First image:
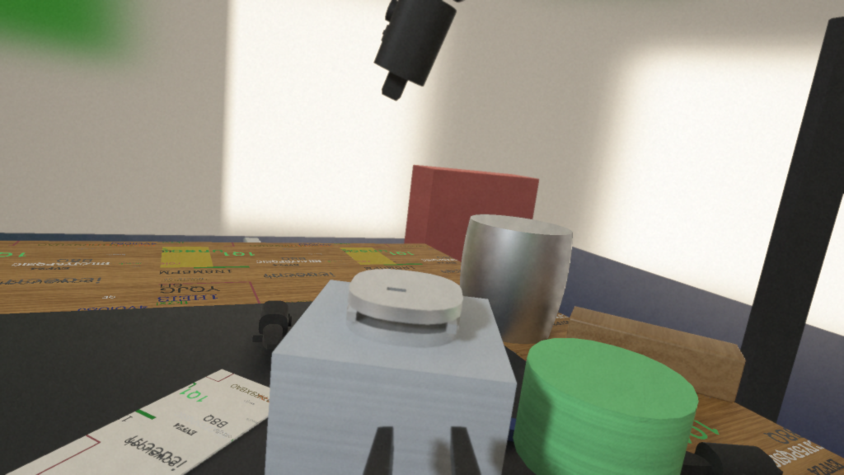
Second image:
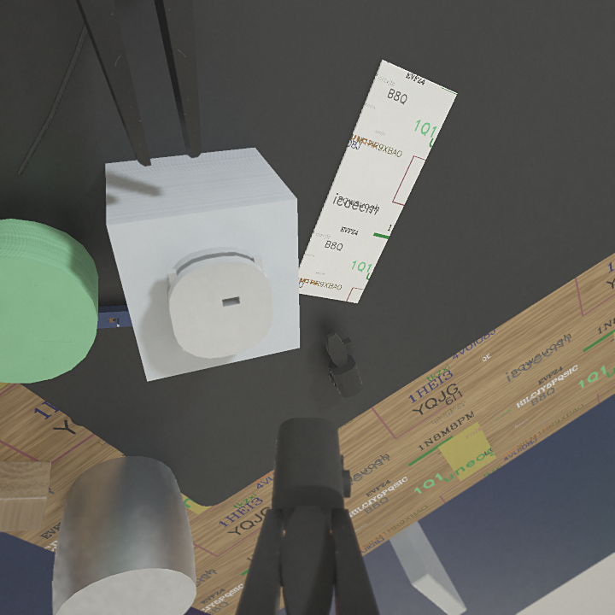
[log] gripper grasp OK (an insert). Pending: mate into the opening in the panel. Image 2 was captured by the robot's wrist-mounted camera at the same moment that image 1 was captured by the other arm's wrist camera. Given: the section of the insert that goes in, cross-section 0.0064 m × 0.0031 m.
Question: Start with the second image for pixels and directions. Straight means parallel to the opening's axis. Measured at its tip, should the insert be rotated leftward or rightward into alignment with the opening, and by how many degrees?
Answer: Leftward, 15.8°
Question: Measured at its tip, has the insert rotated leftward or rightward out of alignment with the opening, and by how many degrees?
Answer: Rightward, 15.8°
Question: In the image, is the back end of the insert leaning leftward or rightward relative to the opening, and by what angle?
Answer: Leftward, 15.8°
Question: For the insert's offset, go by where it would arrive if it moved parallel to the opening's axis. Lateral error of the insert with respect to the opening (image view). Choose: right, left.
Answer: Right
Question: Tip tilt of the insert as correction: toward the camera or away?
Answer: As correction, the tip should be tilted 13.2° toward the camera.
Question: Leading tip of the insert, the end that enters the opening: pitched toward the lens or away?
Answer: Away
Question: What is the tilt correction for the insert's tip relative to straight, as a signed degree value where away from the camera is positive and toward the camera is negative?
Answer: -13.2°
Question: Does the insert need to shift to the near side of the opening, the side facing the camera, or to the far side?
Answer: near
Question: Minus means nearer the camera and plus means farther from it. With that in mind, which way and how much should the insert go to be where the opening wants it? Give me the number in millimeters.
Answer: -6.2 mm
